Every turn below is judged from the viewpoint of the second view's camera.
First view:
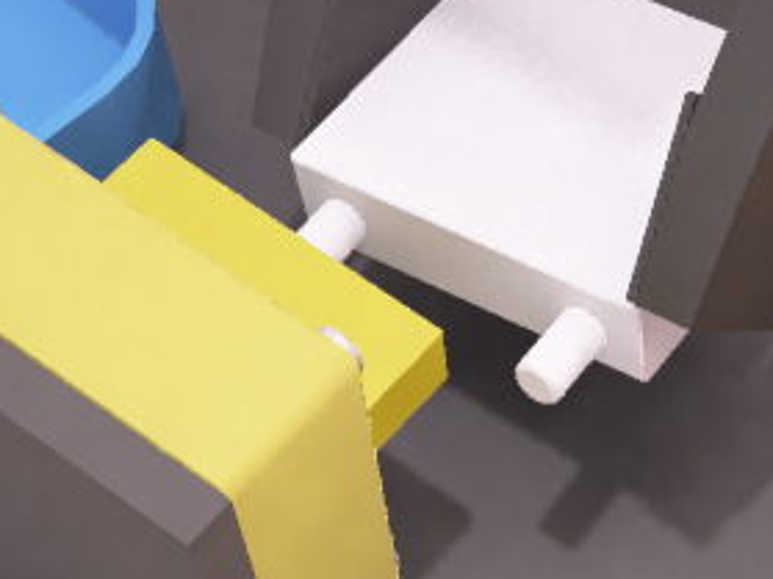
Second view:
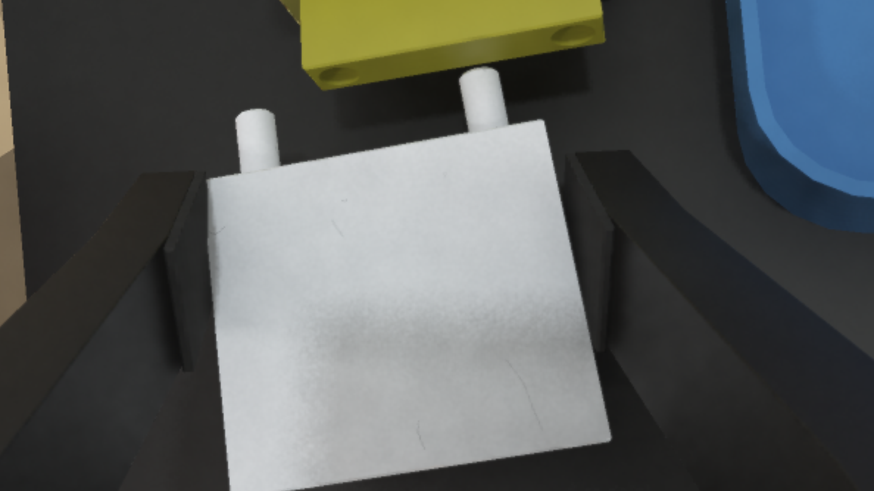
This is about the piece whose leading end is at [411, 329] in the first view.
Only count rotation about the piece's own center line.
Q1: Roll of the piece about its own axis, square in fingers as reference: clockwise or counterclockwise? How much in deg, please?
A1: 6° counterclockwise

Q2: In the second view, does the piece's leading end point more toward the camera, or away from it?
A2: Away
